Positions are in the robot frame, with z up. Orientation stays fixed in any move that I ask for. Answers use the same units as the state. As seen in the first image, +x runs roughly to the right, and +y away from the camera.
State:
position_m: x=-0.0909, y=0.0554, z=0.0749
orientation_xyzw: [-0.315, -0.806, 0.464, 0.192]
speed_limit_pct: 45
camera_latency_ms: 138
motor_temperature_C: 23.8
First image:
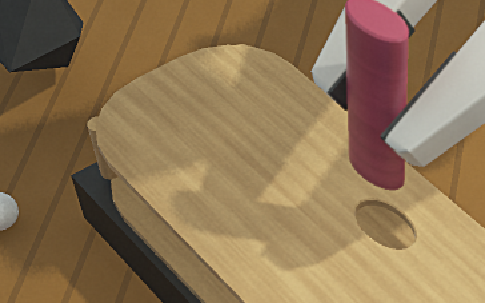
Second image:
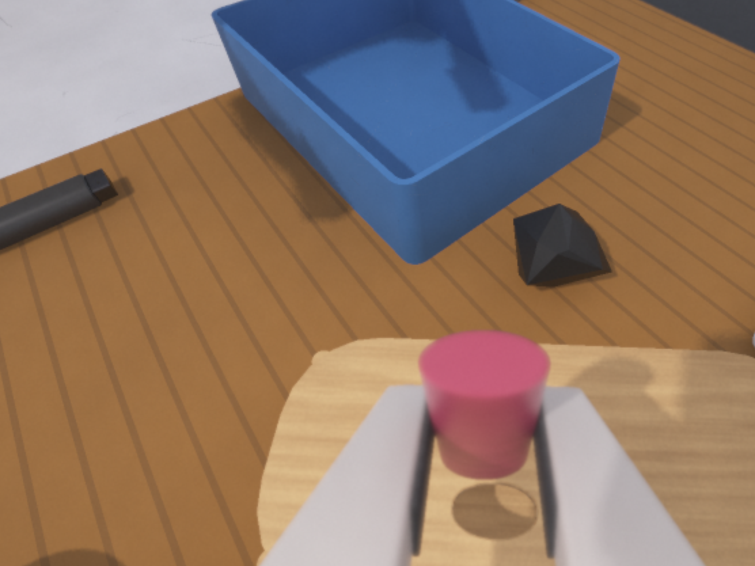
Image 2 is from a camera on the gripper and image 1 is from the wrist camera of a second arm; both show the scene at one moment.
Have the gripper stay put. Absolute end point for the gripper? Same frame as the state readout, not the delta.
x=-0.0909, y=0.0554, z=0.0749
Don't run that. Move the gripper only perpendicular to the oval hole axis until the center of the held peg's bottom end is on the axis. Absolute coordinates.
x=-0.0900, y=0.0602, z=0.0749
